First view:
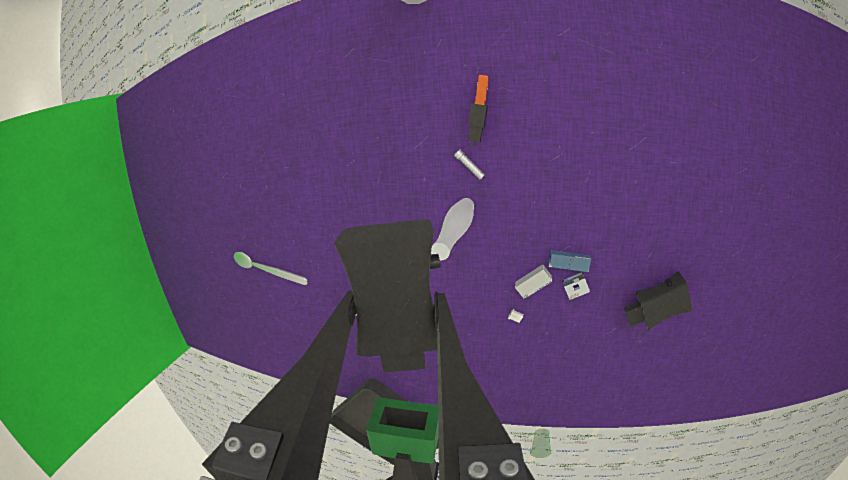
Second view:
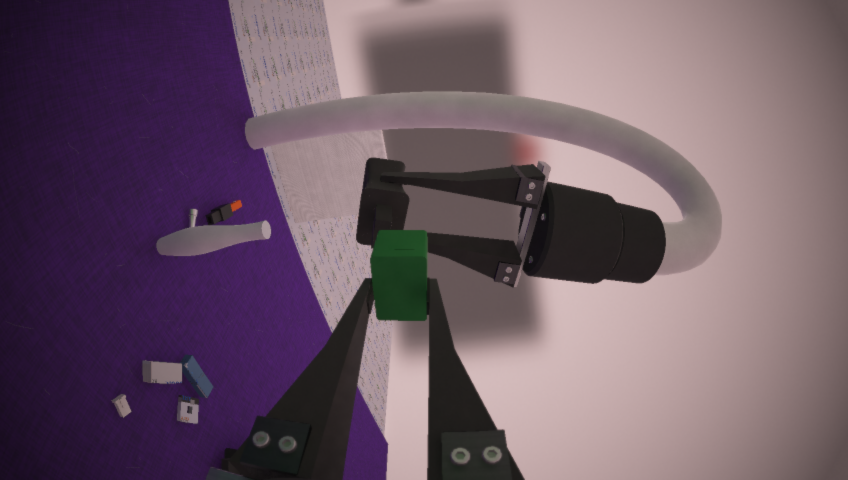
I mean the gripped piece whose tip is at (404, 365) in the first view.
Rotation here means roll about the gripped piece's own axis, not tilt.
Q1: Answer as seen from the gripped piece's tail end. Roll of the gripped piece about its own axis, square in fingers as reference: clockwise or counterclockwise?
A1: Counterclockwise
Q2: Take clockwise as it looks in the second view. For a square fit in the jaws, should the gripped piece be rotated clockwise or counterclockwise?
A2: Counterclockwise
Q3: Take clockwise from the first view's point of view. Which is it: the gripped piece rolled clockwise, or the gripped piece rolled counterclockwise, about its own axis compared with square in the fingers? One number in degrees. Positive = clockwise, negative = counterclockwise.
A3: -3
